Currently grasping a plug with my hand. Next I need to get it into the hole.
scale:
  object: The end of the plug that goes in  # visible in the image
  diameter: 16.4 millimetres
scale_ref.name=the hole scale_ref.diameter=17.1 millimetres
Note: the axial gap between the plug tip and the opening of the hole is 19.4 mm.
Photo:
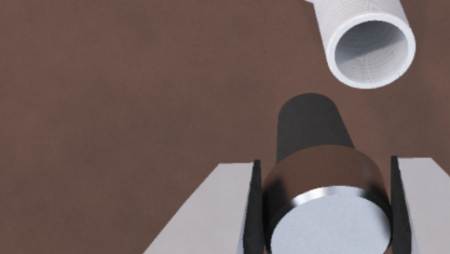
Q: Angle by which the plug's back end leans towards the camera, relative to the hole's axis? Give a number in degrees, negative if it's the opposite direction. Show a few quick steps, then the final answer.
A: If it were straight, the plug would be seen about 38° from end-on
It's seen about 38° from end-on
Its back end leans 38 - 38 = 0°
Final answer: 0
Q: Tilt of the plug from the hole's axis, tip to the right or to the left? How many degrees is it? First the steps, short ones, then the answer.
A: Tip at (308, 117)
30 mm back along its center line: (327, 219)
If it were straight, that would be at (327, 219)
The difference has a component of 0.0 px to the left
At about 5.62 px/mm, that's 0.0 / 5.62 = 0.0 mm
Its back end leans asin(0.0 / 30) = 0° that way
Final answer: 0°
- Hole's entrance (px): (371, 52)
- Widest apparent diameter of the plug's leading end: 61 px
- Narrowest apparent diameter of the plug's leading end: 48 px
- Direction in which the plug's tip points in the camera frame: [-0.19, -0.56, 0.80]
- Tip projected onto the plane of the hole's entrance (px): (298, 65)
